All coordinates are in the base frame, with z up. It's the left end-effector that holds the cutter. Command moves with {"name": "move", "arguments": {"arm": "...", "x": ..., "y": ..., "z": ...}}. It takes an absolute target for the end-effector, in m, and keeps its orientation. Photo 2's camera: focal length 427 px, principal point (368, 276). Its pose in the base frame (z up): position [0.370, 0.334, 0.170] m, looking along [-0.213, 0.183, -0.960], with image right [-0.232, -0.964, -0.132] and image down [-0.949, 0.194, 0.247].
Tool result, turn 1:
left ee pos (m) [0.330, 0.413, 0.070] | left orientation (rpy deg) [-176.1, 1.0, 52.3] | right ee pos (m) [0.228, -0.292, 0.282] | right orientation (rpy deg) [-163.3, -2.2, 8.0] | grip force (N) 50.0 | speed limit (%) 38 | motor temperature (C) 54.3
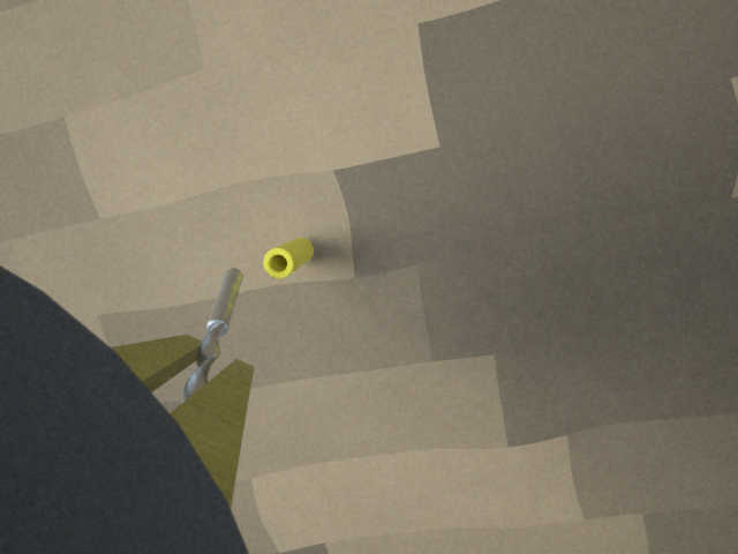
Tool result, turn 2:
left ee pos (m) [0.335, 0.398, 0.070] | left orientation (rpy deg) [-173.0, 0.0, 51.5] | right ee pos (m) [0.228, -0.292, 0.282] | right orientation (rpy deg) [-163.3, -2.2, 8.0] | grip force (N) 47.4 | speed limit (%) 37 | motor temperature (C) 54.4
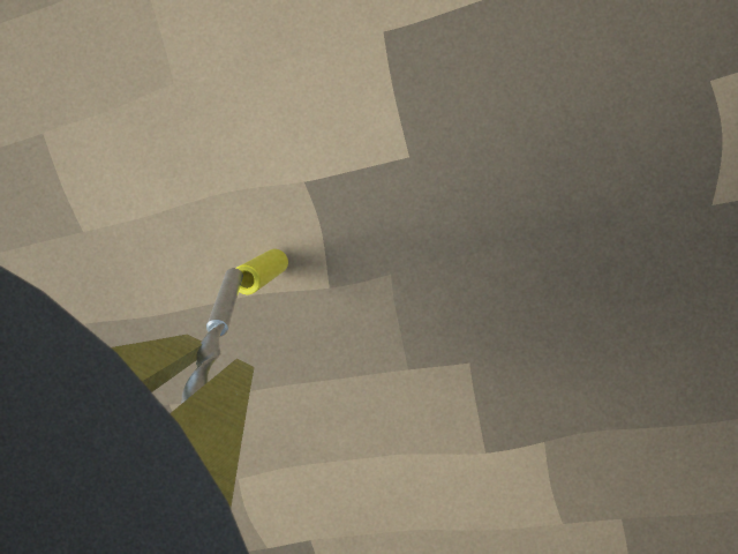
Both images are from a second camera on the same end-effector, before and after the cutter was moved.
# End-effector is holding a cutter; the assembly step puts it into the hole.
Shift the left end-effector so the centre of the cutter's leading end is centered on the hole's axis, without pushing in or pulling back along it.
{"name": "move", "arguments": {"arm": "left", "x": 0.332, "y": 0.396, "z": 0.070}}
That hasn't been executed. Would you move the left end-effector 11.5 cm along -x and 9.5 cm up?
{"name": "move", "arguments": {"arm": "left", "x": 0.220, "y": 0.398, "z": 0.165}}
